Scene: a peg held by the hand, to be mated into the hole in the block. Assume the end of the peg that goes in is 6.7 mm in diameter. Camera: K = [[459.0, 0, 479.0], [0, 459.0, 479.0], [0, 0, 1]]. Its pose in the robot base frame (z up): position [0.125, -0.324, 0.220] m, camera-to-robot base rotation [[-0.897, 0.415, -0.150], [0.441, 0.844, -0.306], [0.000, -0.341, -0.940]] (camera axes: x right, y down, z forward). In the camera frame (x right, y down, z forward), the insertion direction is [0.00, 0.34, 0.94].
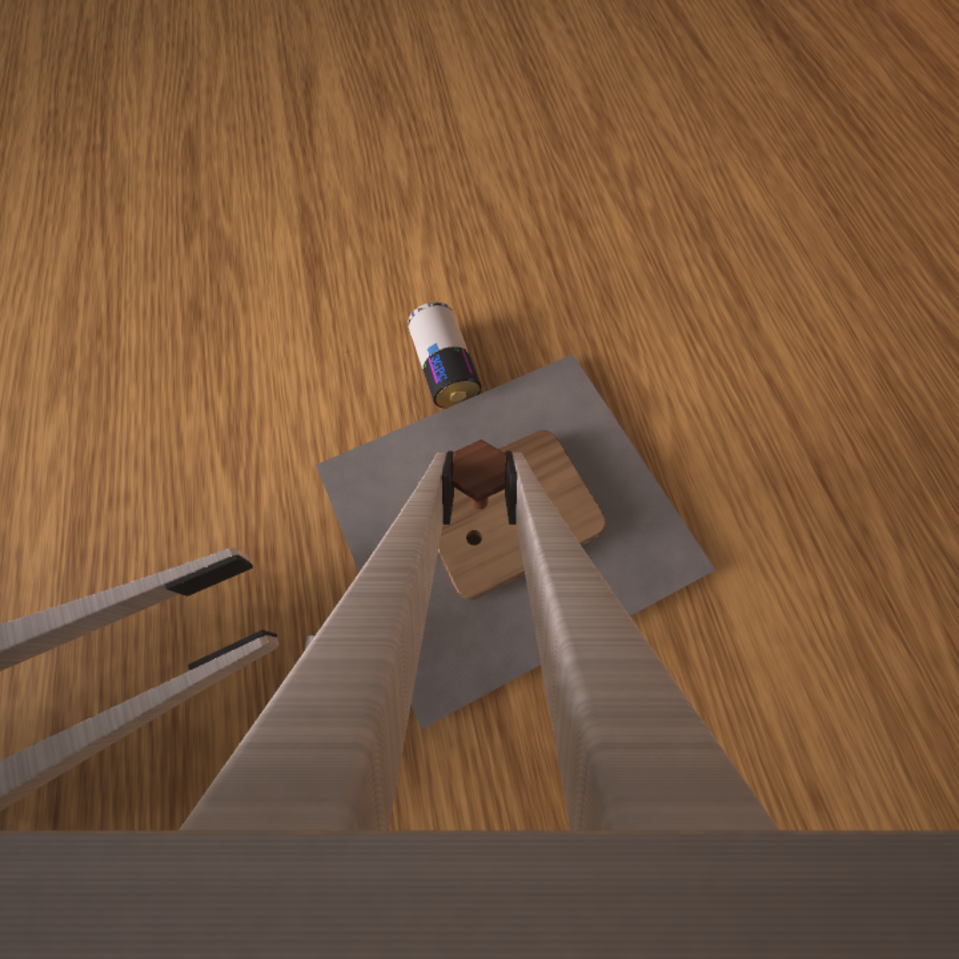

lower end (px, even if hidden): x=479, y=502
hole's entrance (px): x=474, y=537
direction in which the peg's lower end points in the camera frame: [0.00, 0.34, 0.94]
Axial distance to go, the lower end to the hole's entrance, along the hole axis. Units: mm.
Hard to tell when looking along the axis: about 21 to 42 mm. A look from the side would help.
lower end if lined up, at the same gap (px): x=473, y=522
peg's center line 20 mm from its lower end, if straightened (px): x=479, y=485
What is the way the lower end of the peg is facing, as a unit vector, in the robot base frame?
[0.00, 0.00, -1.00]
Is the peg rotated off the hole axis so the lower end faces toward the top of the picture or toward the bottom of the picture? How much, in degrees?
0.0 degrees
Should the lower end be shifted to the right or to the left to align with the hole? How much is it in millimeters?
2.3 mm left
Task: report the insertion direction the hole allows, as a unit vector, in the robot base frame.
[0.00, 0.00, -1.00]
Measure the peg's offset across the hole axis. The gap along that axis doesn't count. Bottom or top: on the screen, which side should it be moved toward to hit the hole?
bottom
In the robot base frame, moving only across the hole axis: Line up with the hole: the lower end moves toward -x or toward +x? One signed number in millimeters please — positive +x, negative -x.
5.7
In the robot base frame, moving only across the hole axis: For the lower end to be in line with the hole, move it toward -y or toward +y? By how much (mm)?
6.3 mm +y
